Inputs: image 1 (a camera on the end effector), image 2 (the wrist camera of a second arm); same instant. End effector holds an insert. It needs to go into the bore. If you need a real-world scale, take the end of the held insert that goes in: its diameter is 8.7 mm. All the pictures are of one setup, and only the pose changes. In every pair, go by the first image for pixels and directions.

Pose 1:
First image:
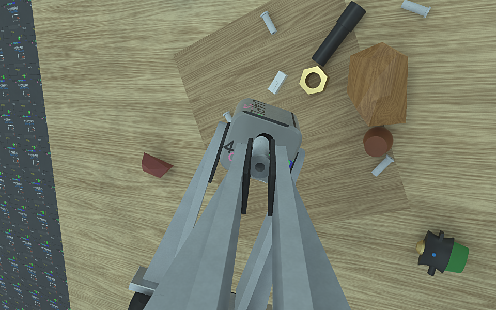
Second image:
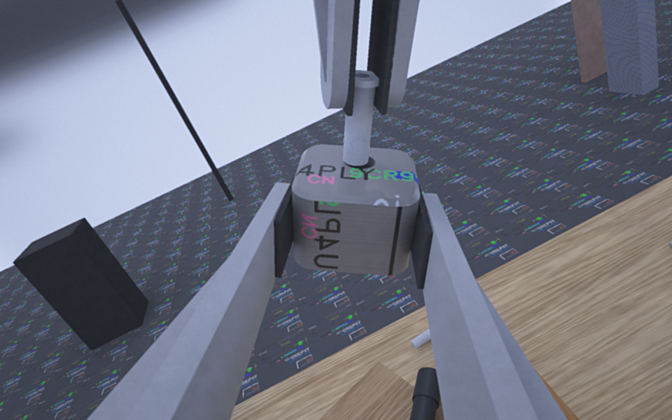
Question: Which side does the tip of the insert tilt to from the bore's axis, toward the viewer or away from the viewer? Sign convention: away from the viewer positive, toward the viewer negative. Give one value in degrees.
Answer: 0
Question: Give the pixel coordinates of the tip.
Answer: (261, 143)
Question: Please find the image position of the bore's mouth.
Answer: (264, 142)
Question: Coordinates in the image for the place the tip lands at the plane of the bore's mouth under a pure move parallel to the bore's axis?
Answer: (261, 143)
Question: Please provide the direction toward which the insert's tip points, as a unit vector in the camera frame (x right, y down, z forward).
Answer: [0.06, -0.41, 0.91]

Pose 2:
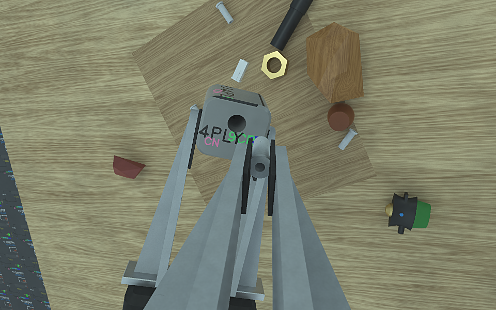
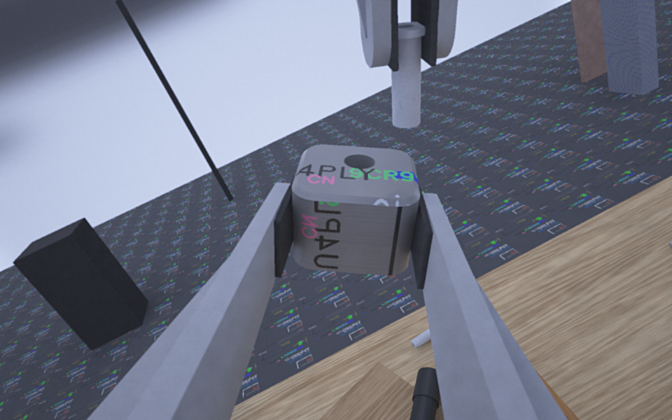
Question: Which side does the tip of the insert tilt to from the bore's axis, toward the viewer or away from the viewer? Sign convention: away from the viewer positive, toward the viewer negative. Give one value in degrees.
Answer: 2
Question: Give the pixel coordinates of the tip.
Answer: (261, 143)
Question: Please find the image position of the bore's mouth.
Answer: (236, 123)
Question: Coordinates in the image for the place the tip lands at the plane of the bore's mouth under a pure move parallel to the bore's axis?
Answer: (258, 132)
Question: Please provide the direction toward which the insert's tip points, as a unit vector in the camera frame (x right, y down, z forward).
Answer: [0.06, -0.42, 0.91]

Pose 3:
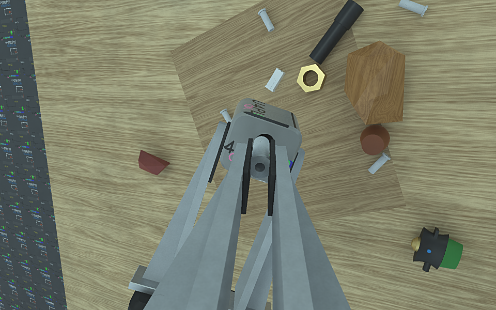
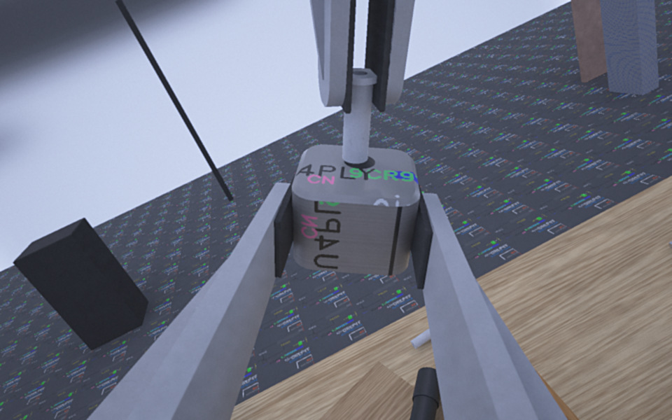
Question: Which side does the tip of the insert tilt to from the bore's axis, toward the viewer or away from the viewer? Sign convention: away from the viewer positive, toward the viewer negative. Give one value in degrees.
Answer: 0
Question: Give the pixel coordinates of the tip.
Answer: (261, 143)
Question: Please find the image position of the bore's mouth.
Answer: (264, 142)
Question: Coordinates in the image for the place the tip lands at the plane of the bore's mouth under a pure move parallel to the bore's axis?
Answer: (261, 142)
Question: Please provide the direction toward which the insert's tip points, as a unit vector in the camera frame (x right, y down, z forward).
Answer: [0.06, -0.42, 0.91]

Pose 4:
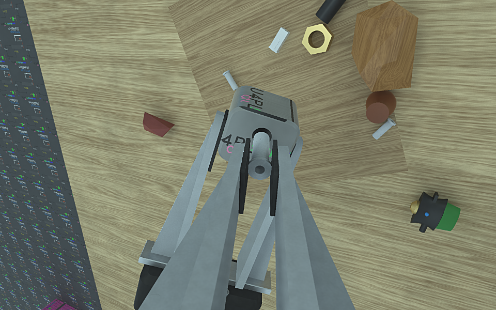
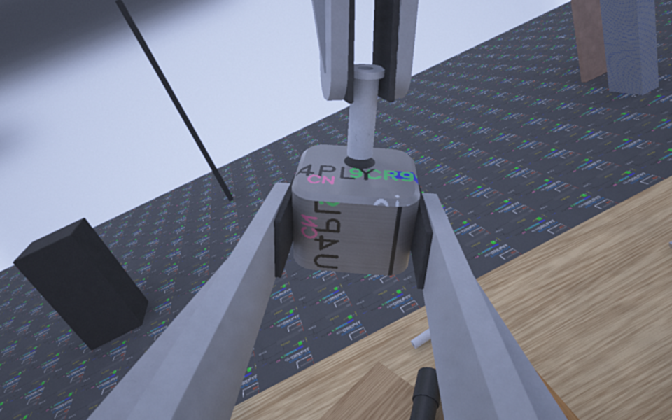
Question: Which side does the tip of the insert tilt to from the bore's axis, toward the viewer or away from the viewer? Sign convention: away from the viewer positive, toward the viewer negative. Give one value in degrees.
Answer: 2
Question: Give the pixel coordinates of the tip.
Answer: (261, 139)
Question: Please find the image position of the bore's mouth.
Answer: (261, 136)
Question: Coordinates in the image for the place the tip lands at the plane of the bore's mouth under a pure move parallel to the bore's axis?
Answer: (261, 136)
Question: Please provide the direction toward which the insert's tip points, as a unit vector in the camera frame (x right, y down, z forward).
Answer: [0.06, -0.54, 0.84]
